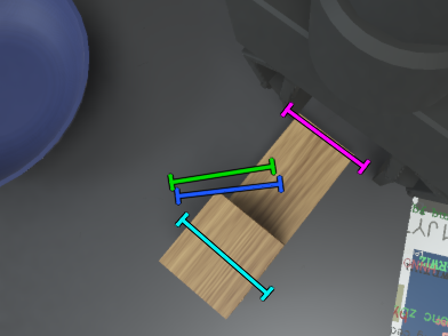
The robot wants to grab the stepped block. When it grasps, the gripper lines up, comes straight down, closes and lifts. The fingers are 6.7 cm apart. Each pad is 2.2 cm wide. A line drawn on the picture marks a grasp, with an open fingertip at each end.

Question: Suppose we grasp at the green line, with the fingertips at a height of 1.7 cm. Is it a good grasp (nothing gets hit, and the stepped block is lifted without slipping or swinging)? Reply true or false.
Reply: false
